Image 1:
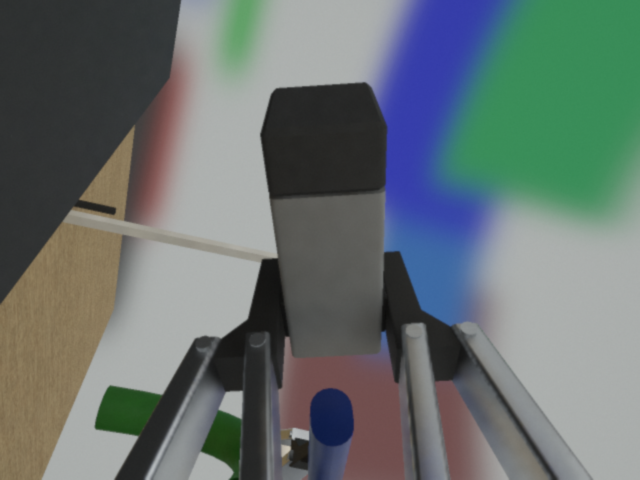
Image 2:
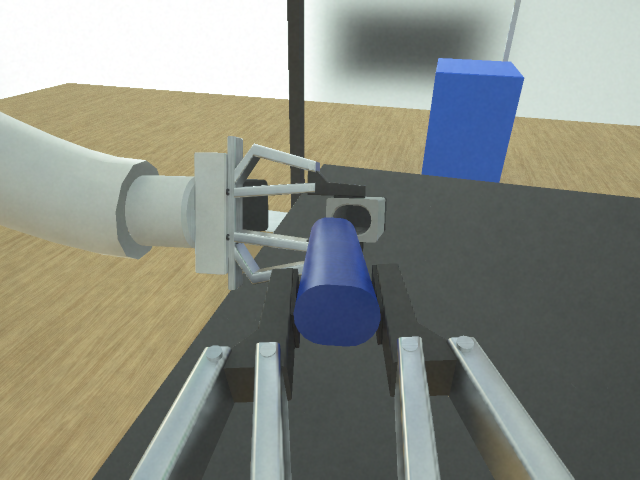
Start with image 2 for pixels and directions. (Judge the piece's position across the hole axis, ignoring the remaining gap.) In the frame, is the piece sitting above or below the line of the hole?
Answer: Below
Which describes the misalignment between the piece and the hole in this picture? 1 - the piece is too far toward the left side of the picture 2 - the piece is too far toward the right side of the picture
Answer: 1
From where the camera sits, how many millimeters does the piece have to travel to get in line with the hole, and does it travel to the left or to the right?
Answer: 1 mm, to the right
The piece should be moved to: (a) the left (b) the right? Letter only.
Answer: b
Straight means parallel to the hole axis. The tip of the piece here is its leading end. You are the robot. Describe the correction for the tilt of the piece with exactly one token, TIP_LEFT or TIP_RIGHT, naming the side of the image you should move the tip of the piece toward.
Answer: TIP_RIGHT
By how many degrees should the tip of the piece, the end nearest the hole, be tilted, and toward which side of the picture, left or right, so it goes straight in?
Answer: 12° to the right
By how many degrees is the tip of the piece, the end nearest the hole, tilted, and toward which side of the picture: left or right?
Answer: 12° to the left
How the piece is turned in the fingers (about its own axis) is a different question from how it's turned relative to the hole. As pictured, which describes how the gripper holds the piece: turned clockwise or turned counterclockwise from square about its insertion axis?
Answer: It's held turned clockwise from square.
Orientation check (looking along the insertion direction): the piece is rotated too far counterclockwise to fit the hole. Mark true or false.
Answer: False
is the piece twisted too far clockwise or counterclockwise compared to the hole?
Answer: clockwise
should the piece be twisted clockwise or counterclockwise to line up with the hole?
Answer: counterclockwise
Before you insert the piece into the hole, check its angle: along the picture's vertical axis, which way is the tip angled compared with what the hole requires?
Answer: Up
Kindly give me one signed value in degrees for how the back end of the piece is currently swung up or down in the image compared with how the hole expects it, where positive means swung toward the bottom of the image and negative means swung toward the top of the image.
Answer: +5°
